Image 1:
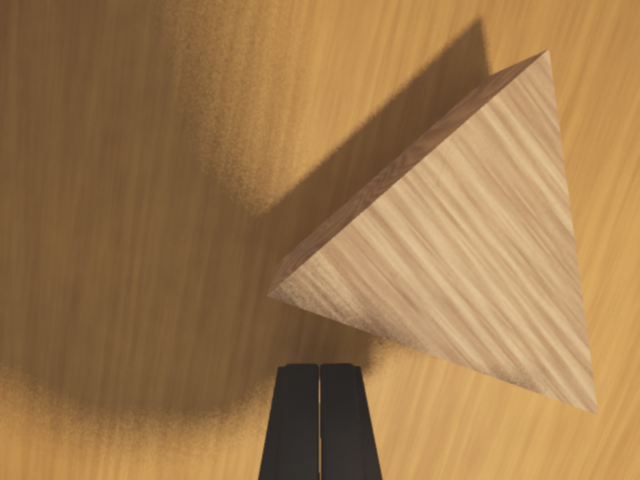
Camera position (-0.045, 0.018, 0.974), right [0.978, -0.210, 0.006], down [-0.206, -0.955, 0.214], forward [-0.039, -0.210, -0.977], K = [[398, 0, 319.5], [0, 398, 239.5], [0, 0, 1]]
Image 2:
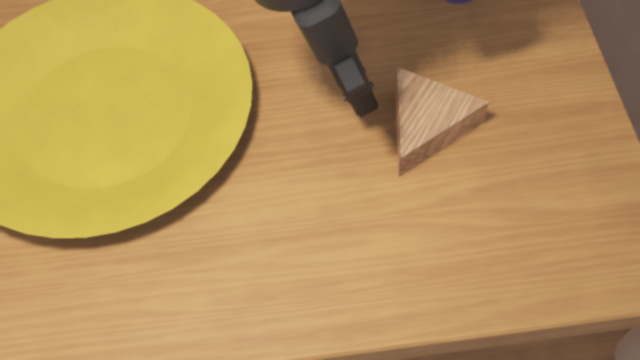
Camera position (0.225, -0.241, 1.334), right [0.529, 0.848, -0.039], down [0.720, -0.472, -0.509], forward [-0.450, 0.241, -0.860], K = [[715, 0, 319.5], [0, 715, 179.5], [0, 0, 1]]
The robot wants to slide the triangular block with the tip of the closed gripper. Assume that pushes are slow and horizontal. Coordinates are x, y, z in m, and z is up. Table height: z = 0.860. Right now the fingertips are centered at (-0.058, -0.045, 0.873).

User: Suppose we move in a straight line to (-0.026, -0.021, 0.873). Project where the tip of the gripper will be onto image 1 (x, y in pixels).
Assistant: (418, 287)

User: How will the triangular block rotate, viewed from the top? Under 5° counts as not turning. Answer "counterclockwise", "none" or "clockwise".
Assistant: none
